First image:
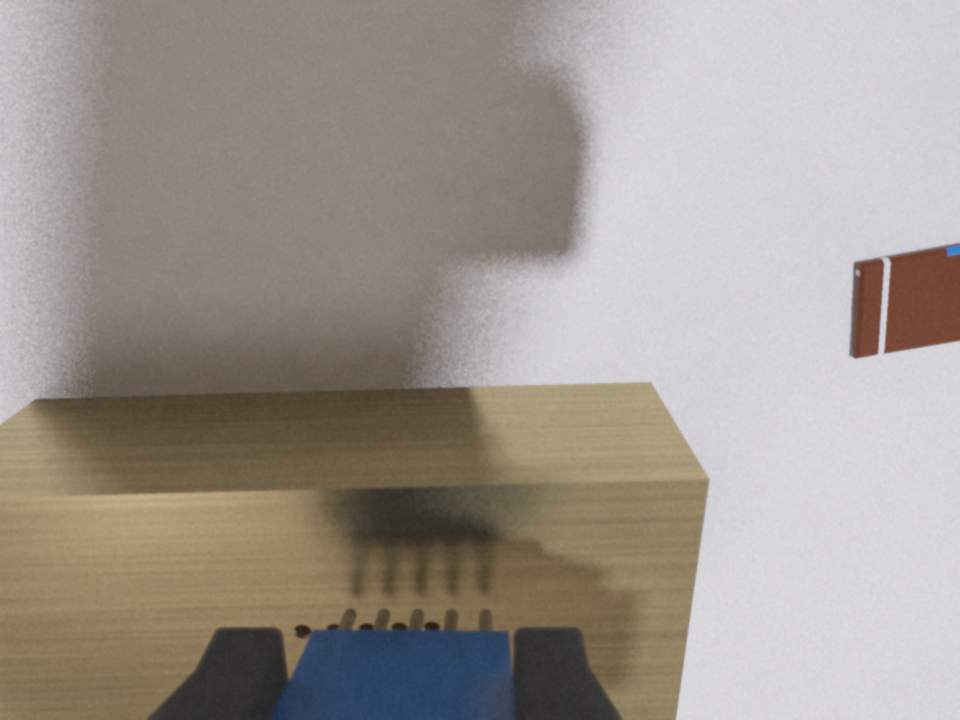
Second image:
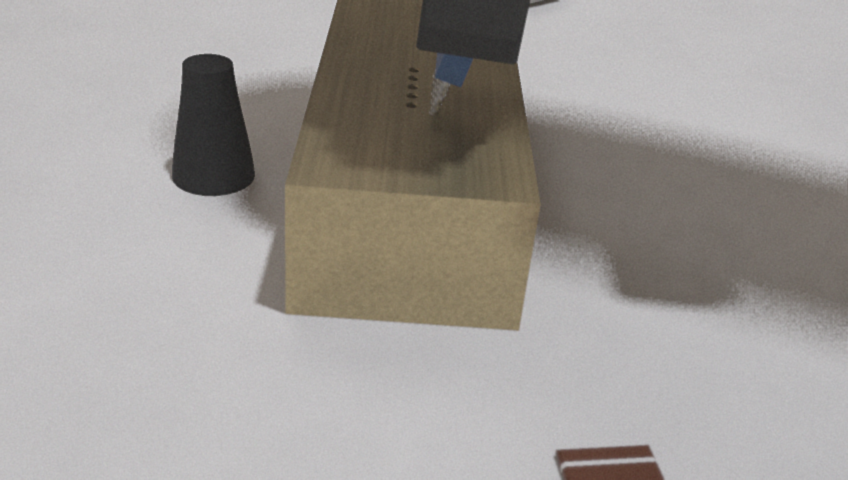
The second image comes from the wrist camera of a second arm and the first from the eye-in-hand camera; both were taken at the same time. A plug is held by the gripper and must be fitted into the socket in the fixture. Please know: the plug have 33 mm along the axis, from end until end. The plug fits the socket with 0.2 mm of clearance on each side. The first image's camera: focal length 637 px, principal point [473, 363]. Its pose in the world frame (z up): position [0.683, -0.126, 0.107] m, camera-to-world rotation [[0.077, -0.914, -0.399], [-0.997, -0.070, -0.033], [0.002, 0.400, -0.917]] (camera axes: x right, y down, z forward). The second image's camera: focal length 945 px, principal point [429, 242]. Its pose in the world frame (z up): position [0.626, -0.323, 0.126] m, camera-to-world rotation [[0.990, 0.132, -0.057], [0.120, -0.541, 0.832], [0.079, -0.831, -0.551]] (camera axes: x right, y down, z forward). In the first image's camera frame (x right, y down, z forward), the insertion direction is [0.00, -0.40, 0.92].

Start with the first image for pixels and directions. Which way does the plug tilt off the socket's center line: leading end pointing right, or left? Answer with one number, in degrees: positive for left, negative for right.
-3
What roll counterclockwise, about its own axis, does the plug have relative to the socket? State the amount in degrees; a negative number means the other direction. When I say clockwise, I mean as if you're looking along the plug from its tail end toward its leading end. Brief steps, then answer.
Across its leading end, its midline runs from [344, 614] to [491, 615]
Matched to the socket, that would run from [344, 616] to [491, 613]
So it's rolled about 2° clockwise
=> -2
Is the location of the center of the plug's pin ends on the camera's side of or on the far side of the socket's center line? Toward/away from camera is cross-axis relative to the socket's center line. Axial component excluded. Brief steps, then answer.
The first image: leading end at [417, 614], socket at [367, 630]
The second image: leading end at [434, 94], socket at [412, 86]
Let g be the gap along the axis, d the offset away from the first image's camera, and s the offset to the right in the first image
s ≈ 7.4 mm
In the first image it looks -3.2 mm out along the axis: 0.73 g + 0.68 d - 0.03 s = -3.2
In the second image it looks 5.2 mm across the axis (right is positive): -0.98 d - 0.19 s = 5.2
Solving: g = 2.2 mm, d = -6.7 mm
=> camera's side
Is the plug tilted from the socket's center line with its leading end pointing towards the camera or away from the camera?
away
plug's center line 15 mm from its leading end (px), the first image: [406, 676]
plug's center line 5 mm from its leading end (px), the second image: [442, 76]
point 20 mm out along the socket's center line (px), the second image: [419, 6]
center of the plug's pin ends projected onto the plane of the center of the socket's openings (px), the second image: [434, 103]
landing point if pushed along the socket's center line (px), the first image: [419, 603]
